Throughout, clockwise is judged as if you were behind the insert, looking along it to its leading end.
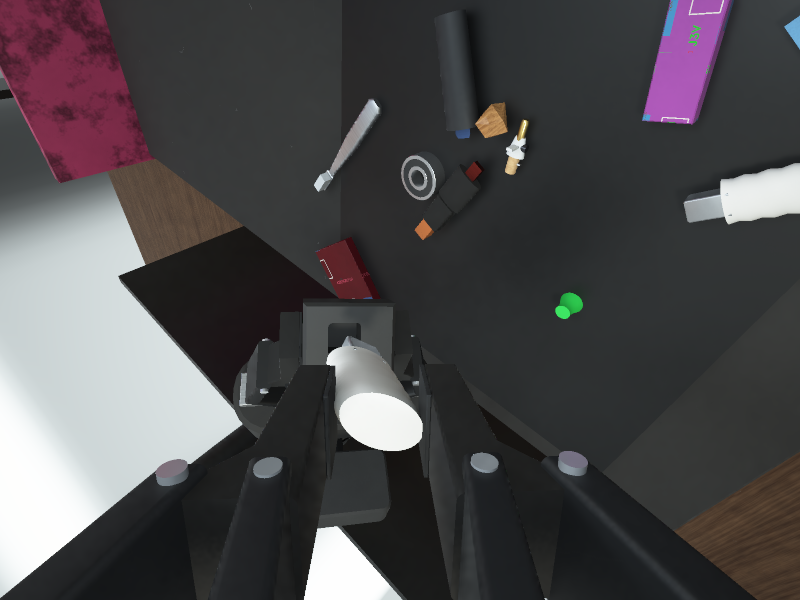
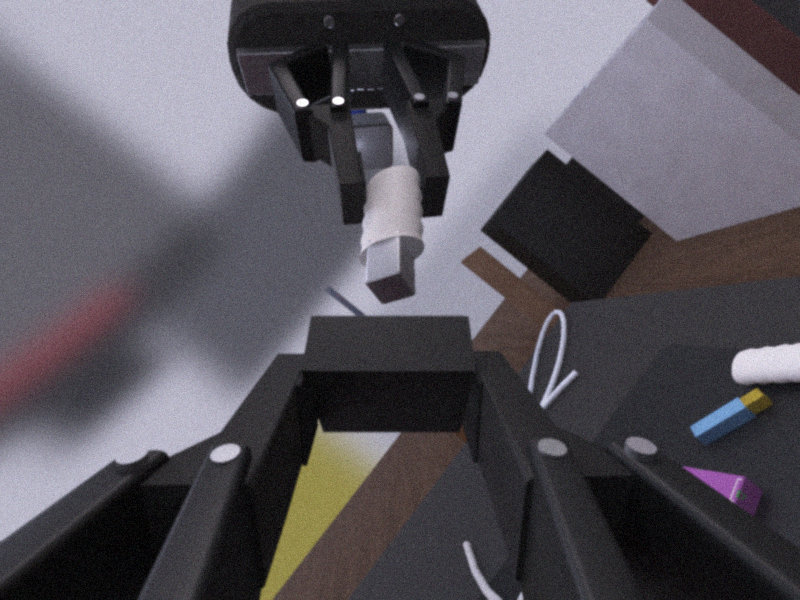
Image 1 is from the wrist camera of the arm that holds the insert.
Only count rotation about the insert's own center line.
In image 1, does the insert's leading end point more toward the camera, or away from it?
away
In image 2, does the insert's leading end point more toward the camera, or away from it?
toward
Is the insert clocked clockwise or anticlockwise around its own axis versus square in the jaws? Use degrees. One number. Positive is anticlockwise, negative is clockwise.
-27
